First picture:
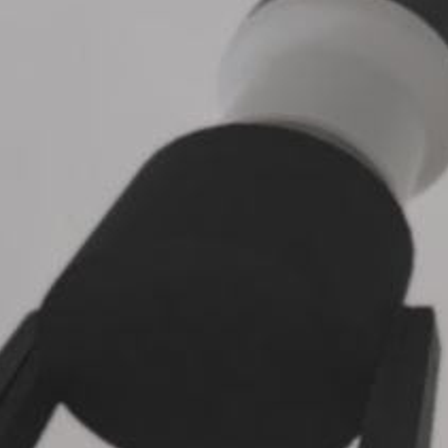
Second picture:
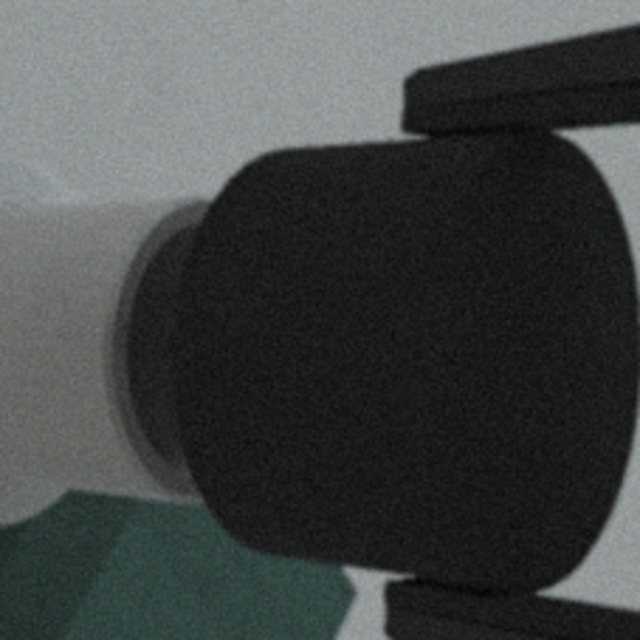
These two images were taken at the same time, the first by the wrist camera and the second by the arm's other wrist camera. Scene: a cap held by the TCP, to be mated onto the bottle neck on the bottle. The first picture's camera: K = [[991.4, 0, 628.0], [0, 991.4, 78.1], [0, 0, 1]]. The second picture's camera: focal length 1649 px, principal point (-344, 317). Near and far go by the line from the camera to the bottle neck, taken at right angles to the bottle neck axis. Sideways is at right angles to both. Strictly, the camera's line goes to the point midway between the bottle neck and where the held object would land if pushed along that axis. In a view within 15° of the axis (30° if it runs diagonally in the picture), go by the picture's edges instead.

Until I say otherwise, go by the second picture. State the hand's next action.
It's lined up and straight, so push it straight on.
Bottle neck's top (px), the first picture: (293, 206)
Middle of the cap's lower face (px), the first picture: (272, 242)
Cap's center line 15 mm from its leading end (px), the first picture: (211, 365)
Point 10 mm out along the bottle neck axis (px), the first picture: (259, 275)
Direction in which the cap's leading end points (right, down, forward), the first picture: [0.00, -0.49, 0.87]
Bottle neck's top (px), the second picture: (204, 349)
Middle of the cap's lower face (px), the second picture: (289, 352)
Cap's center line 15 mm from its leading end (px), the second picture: (534, 362)
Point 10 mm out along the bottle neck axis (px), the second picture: (347, 355)
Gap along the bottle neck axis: 5.9 mm
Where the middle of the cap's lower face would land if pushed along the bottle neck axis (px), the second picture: (208, 349)
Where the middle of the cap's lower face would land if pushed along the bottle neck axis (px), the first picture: (291, 203)
